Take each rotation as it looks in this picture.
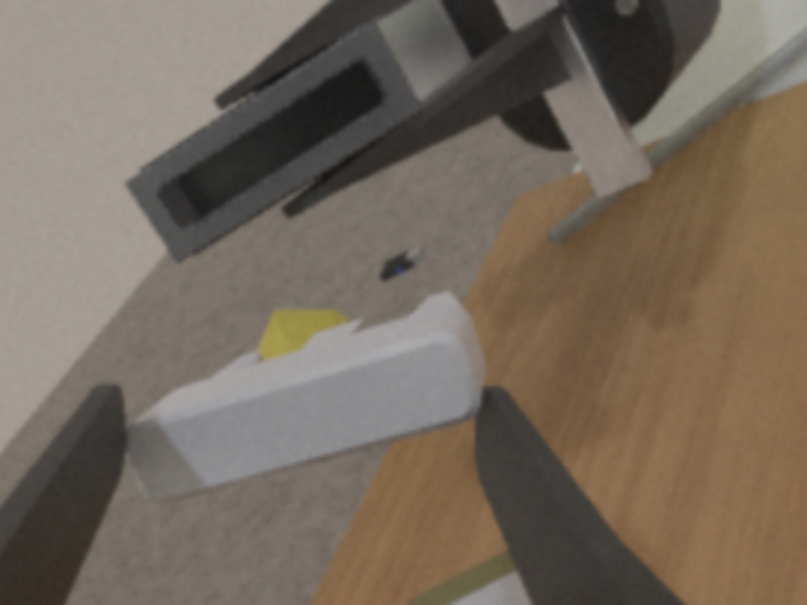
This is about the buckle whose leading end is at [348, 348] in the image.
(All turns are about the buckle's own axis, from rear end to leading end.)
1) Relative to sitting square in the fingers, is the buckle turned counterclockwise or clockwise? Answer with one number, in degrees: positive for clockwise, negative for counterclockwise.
-21
